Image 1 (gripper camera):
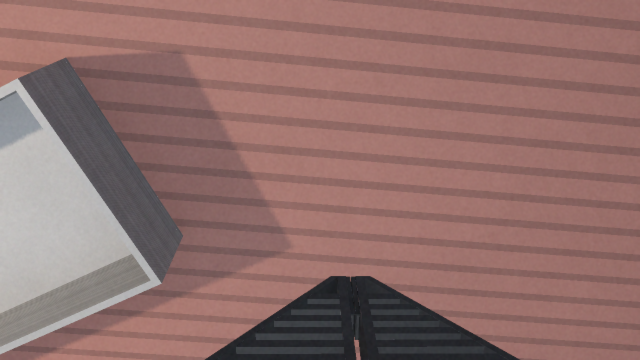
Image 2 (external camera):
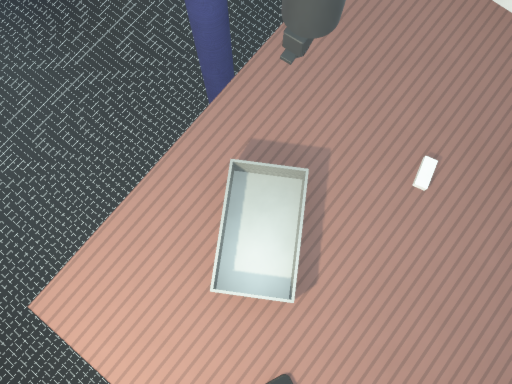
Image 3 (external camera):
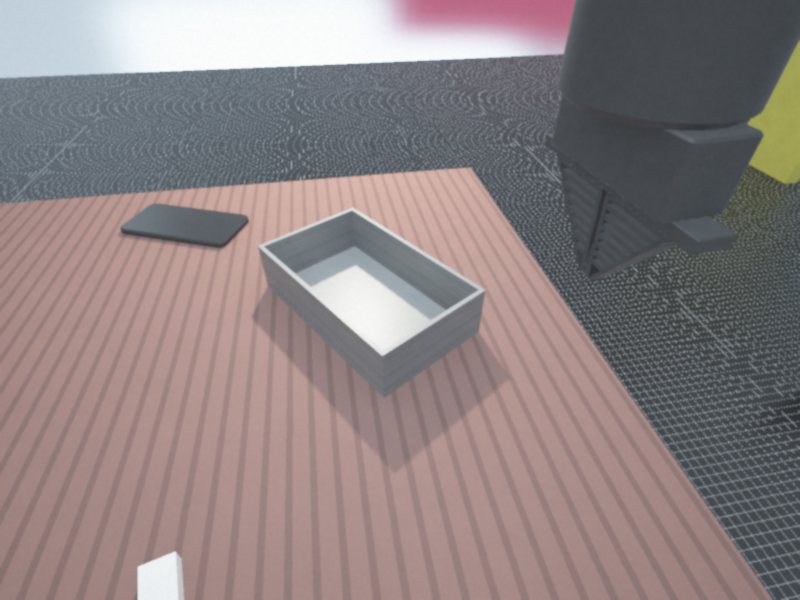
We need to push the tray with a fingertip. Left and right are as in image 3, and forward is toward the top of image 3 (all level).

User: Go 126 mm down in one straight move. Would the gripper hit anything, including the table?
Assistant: No.
